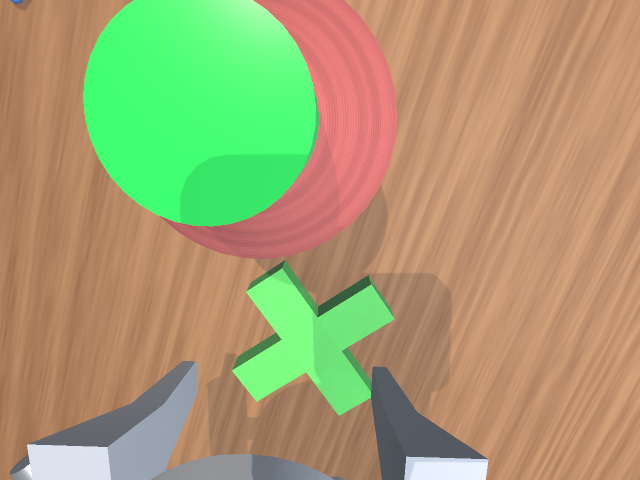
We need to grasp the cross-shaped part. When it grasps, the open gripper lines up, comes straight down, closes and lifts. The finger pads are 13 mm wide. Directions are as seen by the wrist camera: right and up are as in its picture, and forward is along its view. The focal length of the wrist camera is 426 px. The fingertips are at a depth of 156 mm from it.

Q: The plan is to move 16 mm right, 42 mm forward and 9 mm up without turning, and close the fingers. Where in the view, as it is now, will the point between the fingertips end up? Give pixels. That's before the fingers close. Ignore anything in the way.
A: (326, 330)

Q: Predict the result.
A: It's held firmly, and lifts cleanly.

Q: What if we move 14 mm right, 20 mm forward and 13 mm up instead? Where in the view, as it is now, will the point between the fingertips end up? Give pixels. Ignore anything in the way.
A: (321, 330)

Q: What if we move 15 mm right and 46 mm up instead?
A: (323, 252)

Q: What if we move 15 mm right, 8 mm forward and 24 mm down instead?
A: (323, 435)

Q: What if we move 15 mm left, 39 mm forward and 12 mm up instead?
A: (257, 324)

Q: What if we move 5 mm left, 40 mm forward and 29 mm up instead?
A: (281, 287)

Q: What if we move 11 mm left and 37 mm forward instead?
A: (267, 352)

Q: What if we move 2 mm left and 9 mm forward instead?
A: (281, 370)
